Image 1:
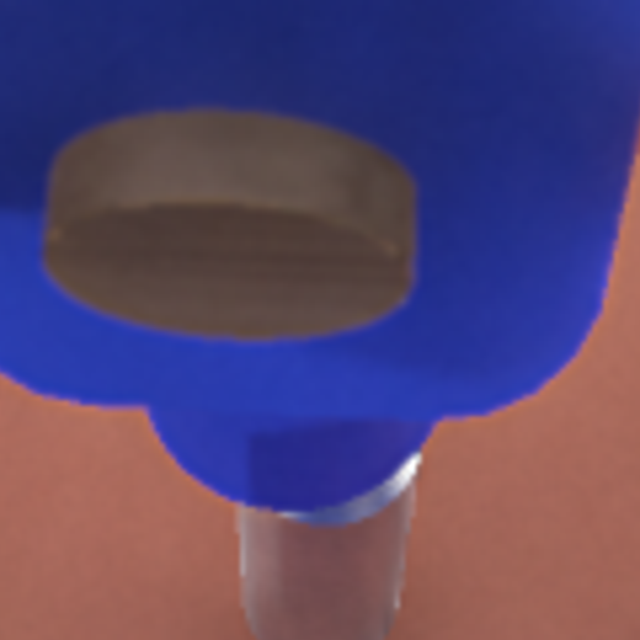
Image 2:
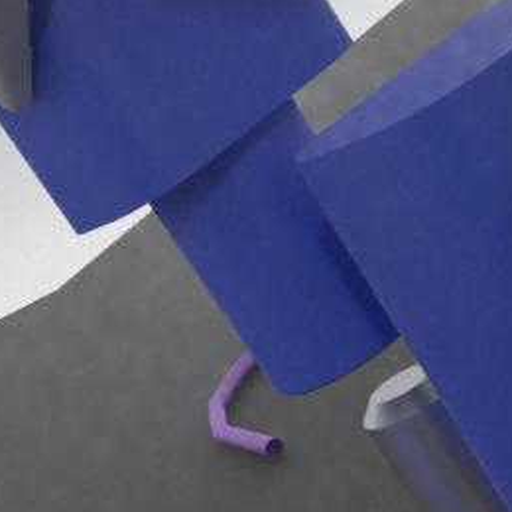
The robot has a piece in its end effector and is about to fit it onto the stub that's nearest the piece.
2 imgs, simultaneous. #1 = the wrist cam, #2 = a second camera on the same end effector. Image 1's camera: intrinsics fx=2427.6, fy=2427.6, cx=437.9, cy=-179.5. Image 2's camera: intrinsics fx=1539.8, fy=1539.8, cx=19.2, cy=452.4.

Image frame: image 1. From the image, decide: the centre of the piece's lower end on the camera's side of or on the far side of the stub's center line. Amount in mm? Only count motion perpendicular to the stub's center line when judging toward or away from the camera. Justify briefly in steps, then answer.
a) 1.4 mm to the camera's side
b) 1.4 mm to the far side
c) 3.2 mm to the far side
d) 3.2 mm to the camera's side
Image 1: leading end at (295, 358), stub at (328, 420)
Image 2: leading end at (350, 347), stub at (401, 382)
Let g be the gap along the axis, d the offset away from image 1's camera, and s the offset to the right in image 1
s ≈ -1.9 mm
In image 1 it looks 3.1 mm out along the axis: 0.32 g + 0.95 d + 0.02 s = 3.1
In image 2 it looks 5.5 mm out along the axis: 0.96 g + 0.23 d + 0.16 s = 5.5
Solving: g = 5.7 mm, d = 1.4 mm
Answer: b

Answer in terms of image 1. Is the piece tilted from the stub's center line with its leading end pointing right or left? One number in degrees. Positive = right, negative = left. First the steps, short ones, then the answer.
Leading end at (295, 358)
30 mm back along its center line: (276, 111)
If it were straight, that would be at (297, 112)
The difference has a component of 20.8 px left
At about 23.68 px/mm, that's 20.8 / 23.68 = 0.9 mm
Its top leans asin(0.9 / 30) = 2° that way, so its leading end points right
Answer: +2

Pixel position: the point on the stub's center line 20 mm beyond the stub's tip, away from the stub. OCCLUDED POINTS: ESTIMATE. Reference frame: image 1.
(334, 283)

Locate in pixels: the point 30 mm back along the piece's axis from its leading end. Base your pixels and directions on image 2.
(177, 87)

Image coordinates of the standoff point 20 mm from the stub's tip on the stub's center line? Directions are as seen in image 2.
(293, 210)

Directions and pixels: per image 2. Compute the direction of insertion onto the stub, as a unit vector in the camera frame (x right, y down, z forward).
[0.56, 0.81, 0.19]

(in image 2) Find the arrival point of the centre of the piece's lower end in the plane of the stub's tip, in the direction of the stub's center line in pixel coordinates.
(380, 395)

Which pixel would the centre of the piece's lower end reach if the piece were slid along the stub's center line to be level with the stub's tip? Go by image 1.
(295, 394)

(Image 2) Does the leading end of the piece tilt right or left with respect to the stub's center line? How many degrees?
right, 1°

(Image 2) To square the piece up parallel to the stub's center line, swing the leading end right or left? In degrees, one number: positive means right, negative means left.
-1
